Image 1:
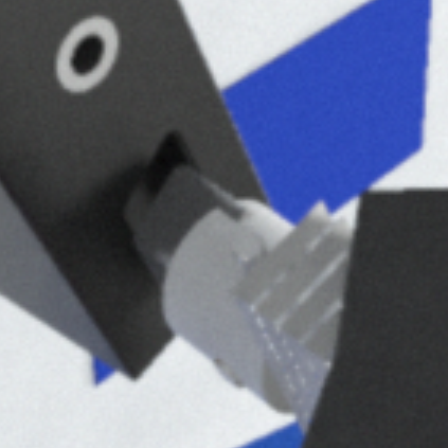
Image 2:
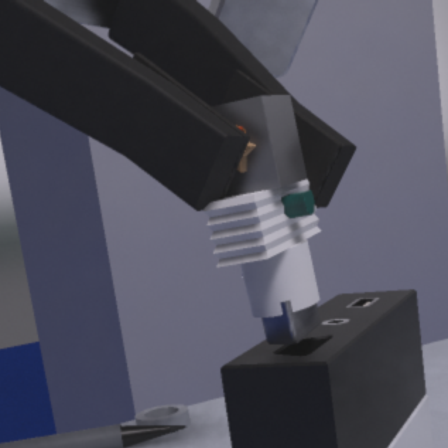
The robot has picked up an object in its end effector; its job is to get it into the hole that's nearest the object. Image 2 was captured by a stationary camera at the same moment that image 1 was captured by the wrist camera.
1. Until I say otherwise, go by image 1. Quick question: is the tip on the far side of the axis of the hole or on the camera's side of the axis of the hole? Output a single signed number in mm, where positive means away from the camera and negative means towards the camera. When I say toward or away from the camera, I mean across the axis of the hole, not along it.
-1.0
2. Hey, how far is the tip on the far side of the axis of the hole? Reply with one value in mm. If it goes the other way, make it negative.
-1.0
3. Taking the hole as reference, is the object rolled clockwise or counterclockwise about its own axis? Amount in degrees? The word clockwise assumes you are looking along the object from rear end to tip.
0.9 degrees counterclockwise
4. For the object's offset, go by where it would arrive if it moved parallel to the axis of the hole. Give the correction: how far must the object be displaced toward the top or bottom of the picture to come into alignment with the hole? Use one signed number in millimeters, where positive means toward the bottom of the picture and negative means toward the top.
-1.9 mm
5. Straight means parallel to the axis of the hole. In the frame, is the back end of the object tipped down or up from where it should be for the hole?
down
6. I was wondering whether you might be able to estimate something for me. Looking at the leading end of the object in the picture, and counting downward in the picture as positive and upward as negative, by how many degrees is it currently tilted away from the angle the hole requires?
-5.0°
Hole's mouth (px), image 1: (173, 215)
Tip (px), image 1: (177, 238)
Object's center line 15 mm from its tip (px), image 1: (274, 310)
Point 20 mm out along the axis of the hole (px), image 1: (312, 296)
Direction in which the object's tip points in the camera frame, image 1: [-0.76, -0.50, 0.41]
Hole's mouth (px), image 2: (301, 346)
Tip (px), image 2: (292, 335)
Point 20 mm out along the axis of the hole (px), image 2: (291, 264)
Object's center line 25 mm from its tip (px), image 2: (270, 233)
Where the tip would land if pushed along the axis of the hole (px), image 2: (293, 346)
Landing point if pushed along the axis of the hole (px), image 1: (159, 227)
